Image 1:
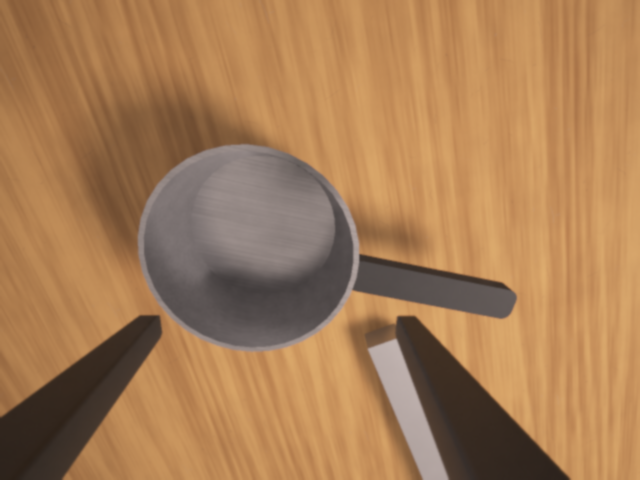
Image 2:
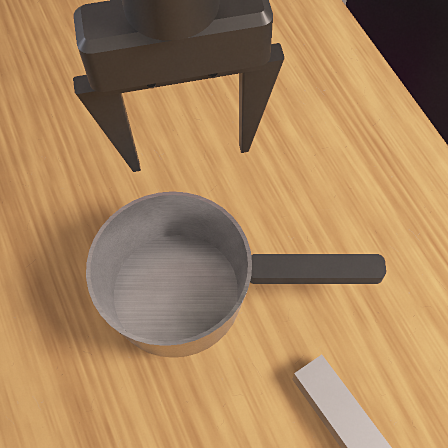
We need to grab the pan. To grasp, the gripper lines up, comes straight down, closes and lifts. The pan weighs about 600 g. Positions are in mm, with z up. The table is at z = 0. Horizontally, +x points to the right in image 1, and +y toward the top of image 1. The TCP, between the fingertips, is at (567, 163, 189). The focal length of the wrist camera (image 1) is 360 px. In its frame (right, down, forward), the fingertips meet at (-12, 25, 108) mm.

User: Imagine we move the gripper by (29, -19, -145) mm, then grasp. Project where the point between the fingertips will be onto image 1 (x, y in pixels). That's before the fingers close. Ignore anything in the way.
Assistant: (340, 238)

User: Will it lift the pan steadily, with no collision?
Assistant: Yes.

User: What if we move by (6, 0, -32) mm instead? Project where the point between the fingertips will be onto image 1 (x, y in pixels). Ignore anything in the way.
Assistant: (302, 280)

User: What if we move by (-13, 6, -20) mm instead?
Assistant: (246, 280)

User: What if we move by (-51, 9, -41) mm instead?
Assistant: (160, 251)

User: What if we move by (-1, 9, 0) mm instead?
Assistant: (273, 298)

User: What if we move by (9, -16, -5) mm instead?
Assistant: (311, 360)

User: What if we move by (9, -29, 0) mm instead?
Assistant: (311, 402)

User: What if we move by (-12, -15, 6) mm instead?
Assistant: (239, 382)

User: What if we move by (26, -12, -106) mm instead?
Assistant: (341, 246)
